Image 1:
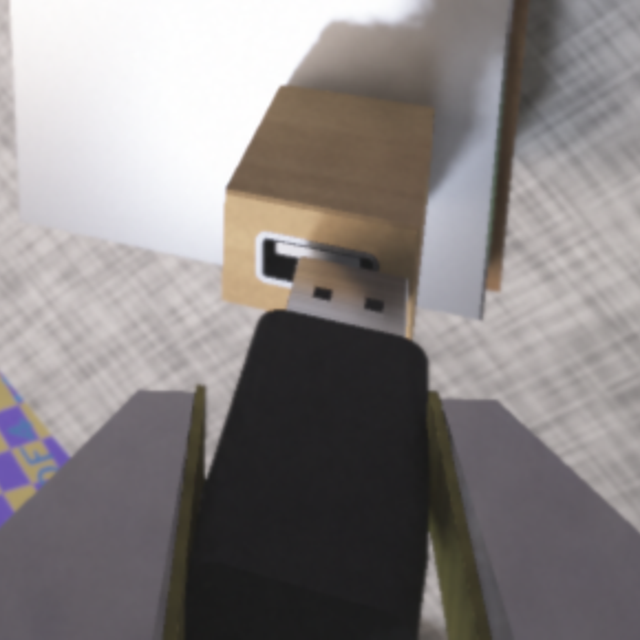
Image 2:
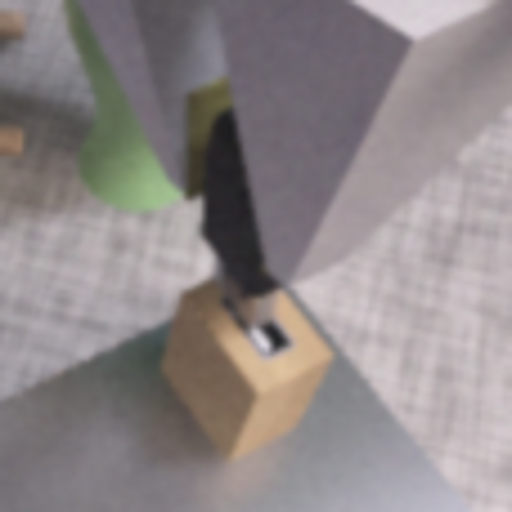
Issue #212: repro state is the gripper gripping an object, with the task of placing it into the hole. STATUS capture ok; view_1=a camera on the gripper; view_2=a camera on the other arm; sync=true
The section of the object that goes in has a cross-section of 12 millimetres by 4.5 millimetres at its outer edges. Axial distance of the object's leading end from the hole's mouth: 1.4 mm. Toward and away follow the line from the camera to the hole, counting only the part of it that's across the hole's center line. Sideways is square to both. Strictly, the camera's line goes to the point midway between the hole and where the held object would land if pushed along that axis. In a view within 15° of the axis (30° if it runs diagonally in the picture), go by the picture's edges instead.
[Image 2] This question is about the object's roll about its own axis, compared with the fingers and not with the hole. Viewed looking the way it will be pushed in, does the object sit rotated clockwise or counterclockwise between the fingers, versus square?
clockwise
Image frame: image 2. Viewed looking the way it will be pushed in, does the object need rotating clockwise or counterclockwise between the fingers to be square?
counterclockwise
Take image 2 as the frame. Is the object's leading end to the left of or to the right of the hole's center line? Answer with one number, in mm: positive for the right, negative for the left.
-3
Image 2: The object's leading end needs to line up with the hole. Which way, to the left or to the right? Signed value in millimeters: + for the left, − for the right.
-3
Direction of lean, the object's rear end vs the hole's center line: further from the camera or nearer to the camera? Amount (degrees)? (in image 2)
nearer, 3°
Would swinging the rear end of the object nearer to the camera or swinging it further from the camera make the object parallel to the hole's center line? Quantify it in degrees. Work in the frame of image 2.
further, 3°
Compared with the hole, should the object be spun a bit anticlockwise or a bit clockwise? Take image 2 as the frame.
anticlockwise
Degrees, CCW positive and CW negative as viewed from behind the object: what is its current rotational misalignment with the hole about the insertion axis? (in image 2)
-3°
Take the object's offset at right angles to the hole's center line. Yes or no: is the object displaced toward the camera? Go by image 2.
No
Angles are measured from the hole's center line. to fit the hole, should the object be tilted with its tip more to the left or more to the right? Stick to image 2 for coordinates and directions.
left
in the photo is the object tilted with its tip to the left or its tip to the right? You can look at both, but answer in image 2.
right
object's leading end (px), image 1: (351,284)
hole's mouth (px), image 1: (316,267)
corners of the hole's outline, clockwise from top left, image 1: (262,236), (373,258), (371,299), (261,276)
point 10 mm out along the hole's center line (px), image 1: (295,338)
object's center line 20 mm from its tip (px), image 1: (327,436)
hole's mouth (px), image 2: (256,322)
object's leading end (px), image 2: (243,298)
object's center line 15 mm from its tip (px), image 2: (250,241)
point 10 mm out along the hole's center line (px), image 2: (270,286)
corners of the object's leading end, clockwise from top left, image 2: (212,278), (236,266), (275,319), (251,331)
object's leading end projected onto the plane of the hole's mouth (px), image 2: (241,303)
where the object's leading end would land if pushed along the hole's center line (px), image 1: (353,275)
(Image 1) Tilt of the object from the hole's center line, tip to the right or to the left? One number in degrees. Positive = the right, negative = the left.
-2
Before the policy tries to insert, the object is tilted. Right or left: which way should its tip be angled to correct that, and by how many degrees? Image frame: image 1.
Right, 2 degrees
